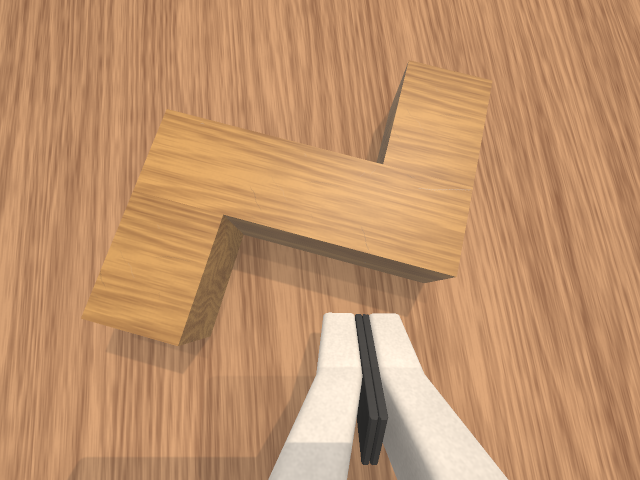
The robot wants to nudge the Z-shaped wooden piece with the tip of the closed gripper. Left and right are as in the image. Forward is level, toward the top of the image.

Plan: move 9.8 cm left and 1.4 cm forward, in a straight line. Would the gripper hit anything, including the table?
Yes

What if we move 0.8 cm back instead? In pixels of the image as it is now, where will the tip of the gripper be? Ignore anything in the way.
[359, 362]
